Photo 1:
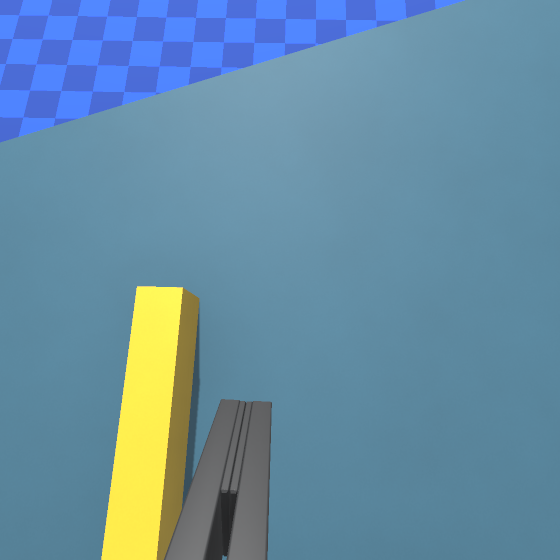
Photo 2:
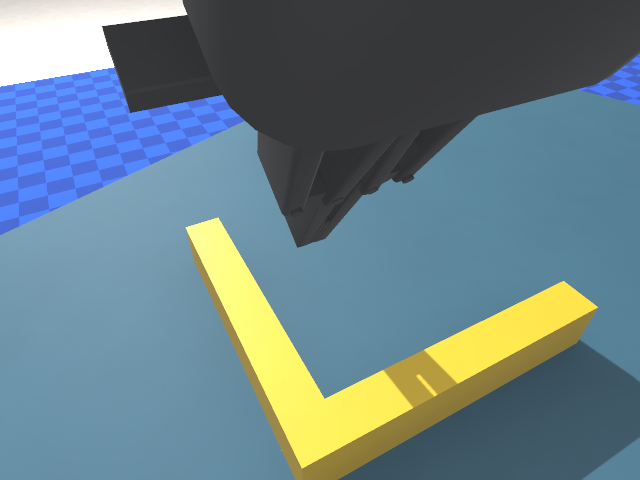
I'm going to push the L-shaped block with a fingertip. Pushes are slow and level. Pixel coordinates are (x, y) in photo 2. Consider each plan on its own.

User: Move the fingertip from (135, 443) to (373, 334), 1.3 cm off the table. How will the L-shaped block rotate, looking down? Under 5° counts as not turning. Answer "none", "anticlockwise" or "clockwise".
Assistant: none

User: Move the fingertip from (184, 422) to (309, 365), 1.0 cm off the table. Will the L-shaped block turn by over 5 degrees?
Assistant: No
